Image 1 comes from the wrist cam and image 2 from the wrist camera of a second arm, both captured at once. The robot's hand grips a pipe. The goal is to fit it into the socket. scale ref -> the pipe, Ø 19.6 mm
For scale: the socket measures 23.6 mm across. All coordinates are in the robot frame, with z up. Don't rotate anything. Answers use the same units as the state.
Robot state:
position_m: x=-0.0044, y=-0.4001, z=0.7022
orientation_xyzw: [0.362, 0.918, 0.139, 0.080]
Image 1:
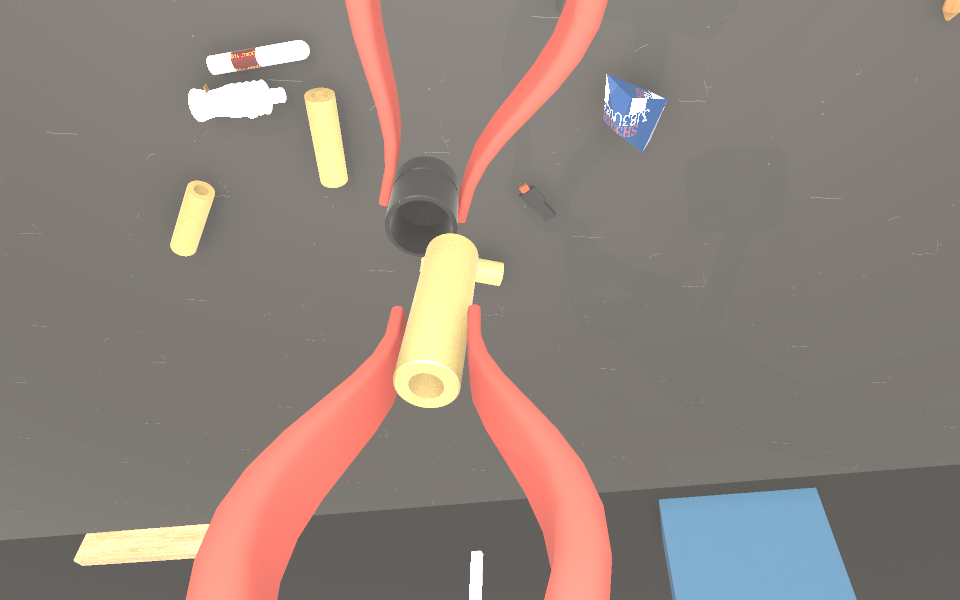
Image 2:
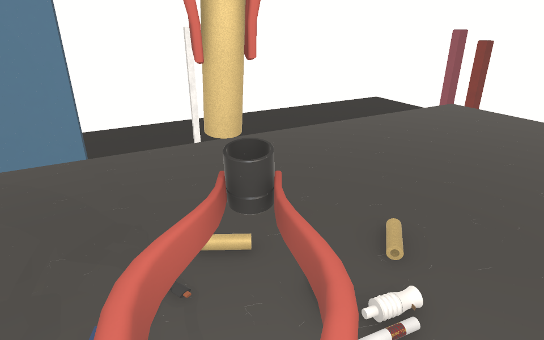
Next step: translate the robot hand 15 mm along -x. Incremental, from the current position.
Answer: x=-0.0150, y=0.0000, z=0.0000
